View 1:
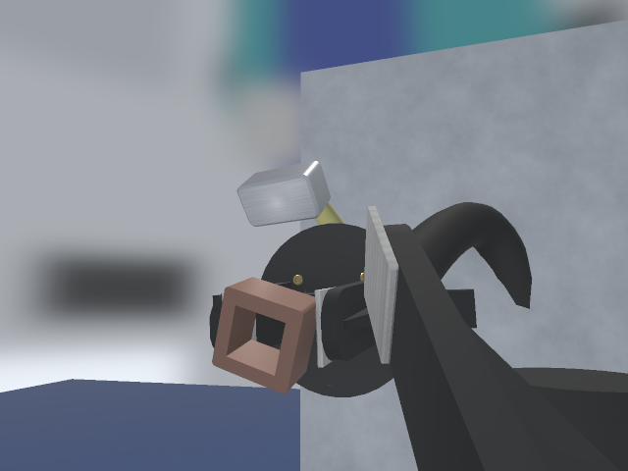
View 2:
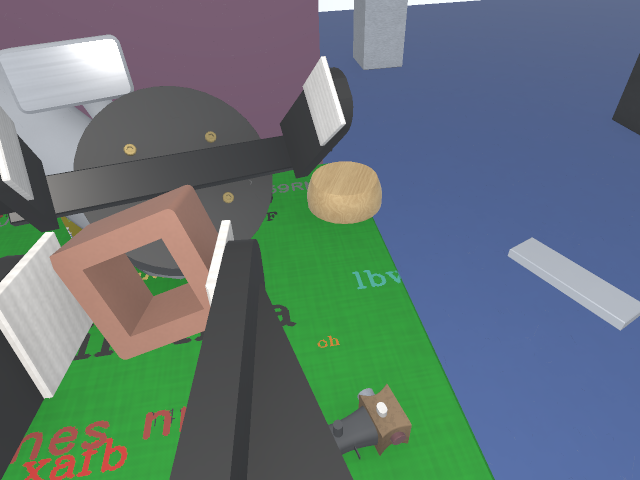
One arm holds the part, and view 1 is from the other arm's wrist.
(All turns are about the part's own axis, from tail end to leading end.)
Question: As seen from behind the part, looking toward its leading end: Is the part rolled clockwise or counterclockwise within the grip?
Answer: Counterclockwise
